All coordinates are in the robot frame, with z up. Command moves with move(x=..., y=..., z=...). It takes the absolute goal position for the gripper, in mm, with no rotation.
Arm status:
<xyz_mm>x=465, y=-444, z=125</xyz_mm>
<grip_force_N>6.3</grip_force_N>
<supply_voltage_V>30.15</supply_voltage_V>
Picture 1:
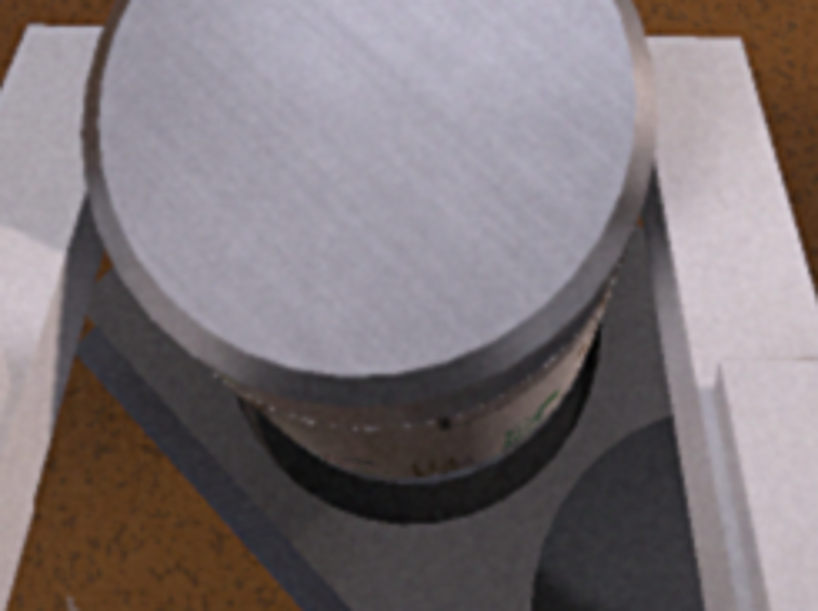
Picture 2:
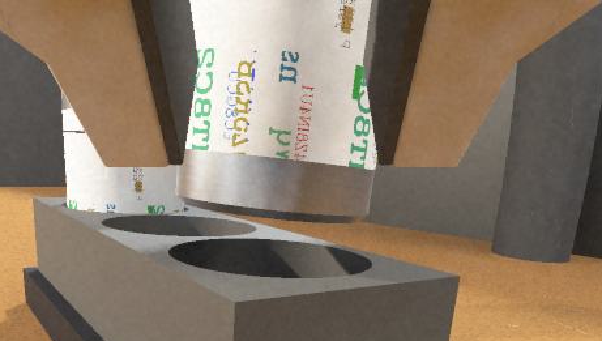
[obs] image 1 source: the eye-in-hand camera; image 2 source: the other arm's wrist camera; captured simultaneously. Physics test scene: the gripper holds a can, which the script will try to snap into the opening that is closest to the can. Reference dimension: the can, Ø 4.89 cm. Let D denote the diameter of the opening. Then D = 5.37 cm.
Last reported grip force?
6.3 N

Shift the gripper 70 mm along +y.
move(x=465, y=-374, z=125)
